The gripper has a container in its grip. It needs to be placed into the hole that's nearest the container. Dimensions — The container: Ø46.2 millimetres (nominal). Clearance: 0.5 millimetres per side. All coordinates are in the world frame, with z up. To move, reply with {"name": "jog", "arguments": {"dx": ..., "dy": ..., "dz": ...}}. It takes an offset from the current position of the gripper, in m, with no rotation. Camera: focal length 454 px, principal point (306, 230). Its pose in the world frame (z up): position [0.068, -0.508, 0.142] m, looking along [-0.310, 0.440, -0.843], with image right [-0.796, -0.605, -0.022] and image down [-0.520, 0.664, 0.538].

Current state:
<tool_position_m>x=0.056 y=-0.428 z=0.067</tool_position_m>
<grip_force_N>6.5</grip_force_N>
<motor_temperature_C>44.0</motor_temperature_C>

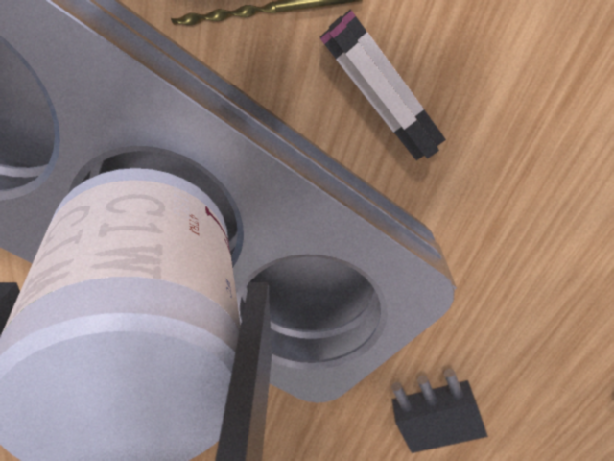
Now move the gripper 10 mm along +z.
{"name": "jog", "arguments": {"dx": 0.000, "dy": 0.000, "dz": 0.010}}

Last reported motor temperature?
44.0 C

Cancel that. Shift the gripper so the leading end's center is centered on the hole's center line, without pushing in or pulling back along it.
{"name": "jog", "arguments": {"dx": -0.001, "dy": -0.001, "dz": 0.000}}
